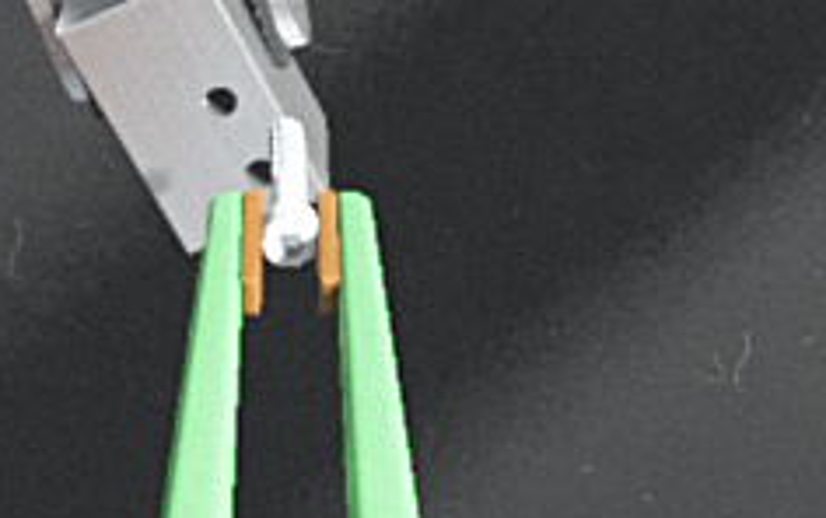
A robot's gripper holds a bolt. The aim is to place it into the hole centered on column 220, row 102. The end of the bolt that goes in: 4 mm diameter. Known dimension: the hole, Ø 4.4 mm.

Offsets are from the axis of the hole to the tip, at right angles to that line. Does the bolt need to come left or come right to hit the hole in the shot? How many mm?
Left, 8.1 mm

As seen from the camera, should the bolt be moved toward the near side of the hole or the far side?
far

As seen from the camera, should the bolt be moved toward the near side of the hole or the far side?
far

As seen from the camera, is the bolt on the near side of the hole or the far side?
near
